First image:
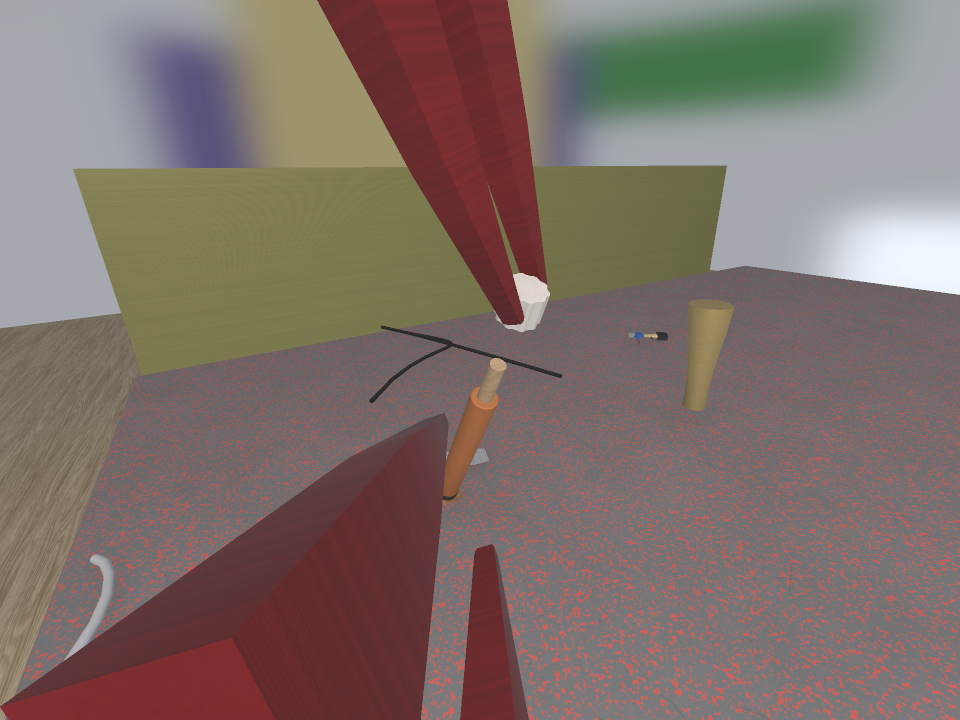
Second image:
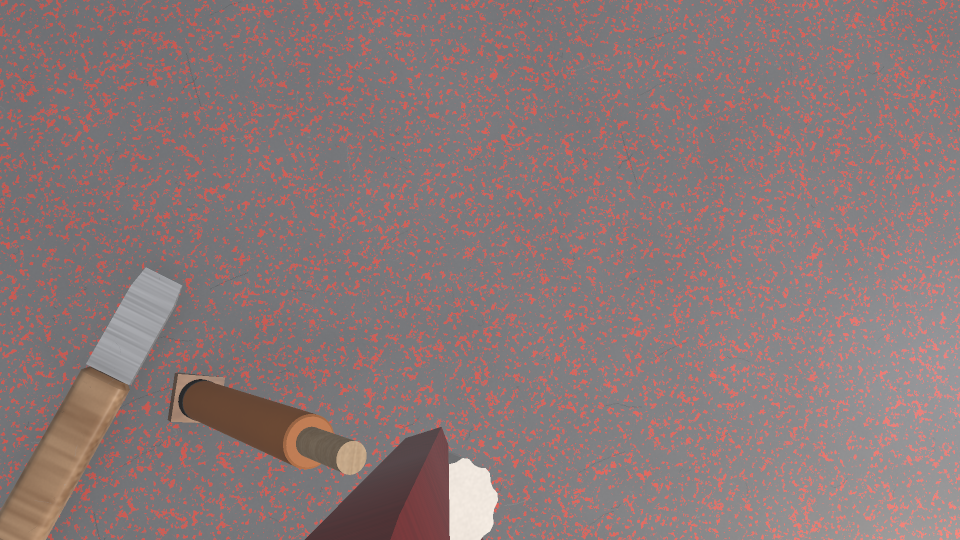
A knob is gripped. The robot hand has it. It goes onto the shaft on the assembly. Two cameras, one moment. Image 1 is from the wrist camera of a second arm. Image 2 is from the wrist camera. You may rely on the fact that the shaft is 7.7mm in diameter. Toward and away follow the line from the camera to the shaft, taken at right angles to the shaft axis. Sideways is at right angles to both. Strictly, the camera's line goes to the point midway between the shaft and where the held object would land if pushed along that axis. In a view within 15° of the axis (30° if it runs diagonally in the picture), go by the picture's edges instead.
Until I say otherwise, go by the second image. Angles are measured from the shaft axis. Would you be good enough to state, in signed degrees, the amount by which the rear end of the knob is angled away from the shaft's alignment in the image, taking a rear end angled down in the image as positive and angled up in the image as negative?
+3°
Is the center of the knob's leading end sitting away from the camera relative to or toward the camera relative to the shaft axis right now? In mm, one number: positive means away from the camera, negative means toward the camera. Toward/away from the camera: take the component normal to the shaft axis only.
+0.9
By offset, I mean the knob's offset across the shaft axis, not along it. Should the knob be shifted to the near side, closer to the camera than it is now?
Yes
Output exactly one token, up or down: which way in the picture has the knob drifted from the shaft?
down
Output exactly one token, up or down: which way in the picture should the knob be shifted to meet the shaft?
up
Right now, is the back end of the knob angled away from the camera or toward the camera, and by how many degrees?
Toward the camera, 2 degrees
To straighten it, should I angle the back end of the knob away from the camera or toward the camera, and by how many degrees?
Away from the camera, 2 degrees
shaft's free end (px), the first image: [498, 364]
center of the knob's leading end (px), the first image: [516, 315]
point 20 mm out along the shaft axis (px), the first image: [511, 332]
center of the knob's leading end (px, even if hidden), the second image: [421, 491]
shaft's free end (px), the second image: [351, 457]
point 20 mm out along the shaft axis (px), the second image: [394, 474]
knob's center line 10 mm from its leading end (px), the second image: [446, 503]
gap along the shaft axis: 30.1 mm
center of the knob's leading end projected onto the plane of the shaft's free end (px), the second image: [352, 464]
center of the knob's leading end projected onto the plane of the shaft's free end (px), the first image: [496, 366]
